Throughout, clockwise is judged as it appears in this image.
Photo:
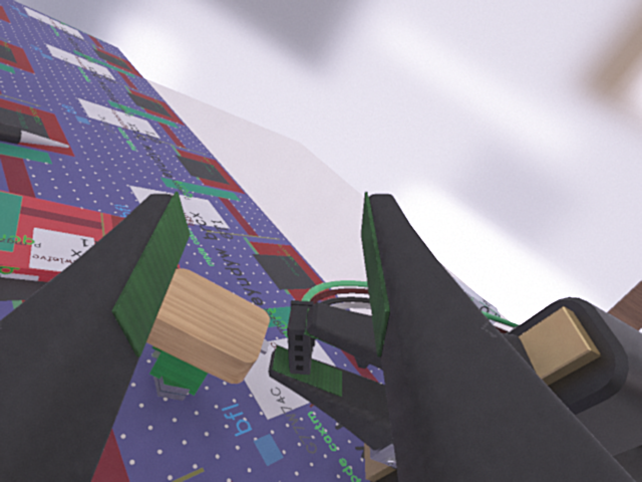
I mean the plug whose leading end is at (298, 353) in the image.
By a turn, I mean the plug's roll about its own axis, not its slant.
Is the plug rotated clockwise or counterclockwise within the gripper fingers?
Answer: Counterclockwise
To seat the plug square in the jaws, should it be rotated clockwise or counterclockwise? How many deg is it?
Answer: Clockwise, 31°
